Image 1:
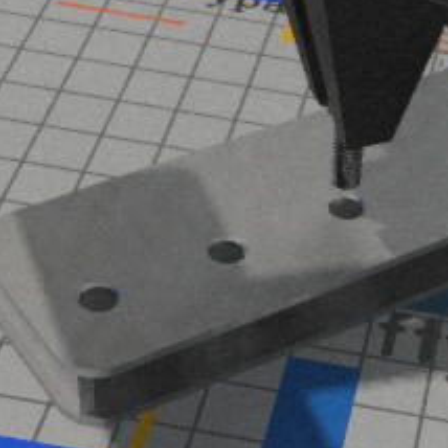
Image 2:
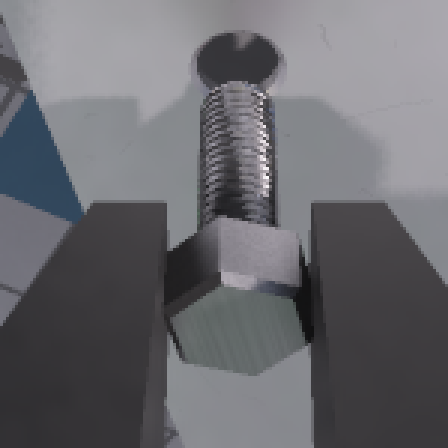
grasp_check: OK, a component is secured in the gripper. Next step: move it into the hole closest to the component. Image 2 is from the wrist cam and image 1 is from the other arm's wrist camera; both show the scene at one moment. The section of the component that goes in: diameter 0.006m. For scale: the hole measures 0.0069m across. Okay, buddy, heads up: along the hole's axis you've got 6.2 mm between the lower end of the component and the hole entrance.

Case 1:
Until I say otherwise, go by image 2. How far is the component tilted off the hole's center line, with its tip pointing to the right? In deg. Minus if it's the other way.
0
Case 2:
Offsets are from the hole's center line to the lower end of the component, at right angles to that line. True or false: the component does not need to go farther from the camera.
False
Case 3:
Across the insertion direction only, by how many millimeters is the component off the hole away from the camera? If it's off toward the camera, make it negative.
-1 mm
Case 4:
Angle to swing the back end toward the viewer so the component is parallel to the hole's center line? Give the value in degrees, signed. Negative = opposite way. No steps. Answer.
0
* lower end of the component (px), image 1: (345, 182)
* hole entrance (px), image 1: (346, 206)
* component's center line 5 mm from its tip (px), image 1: (347, 161)
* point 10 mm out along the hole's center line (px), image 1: (350, 166)
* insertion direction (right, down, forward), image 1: [-0.09, 0.70, 0.71]
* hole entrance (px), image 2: (238, 69)
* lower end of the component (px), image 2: (237, 109)
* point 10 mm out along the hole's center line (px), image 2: (238, 147)
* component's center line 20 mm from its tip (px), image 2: (238, 294)
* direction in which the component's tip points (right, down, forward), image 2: [-0.01, -0.70, 0.72]
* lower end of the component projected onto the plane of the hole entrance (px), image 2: (237, 62)
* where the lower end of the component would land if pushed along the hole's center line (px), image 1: (342, 207)
